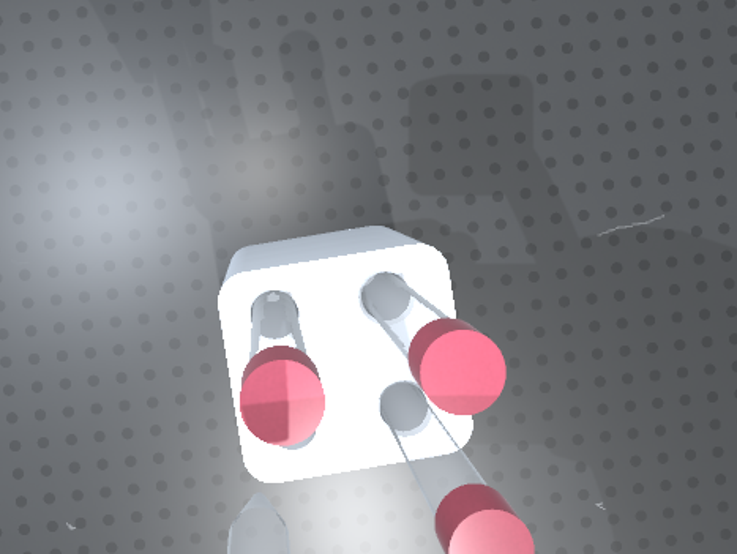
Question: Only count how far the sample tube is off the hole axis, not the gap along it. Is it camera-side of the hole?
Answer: No.

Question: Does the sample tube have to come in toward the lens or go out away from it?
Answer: in

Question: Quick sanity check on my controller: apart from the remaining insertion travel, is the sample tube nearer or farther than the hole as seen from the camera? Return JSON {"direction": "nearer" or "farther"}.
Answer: {"direction": "farther"}

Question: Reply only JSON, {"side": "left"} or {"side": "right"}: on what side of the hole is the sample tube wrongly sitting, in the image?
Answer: {"side": "left"}

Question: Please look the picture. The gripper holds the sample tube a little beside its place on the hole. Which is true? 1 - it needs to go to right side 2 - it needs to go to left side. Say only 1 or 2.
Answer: 1

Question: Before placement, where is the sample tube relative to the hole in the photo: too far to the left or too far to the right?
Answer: It's too far to the left.
